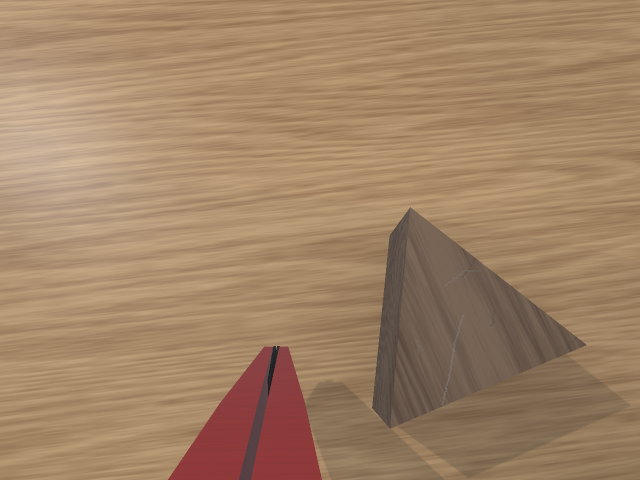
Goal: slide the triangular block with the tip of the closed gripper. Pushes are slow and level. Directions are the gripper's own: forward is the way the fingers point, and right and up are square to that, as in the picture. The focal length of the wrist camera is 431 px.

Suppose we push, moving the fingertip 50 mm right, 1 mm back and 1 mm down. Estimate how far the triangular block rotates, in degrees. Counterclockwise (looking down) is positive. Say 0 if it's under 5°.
46
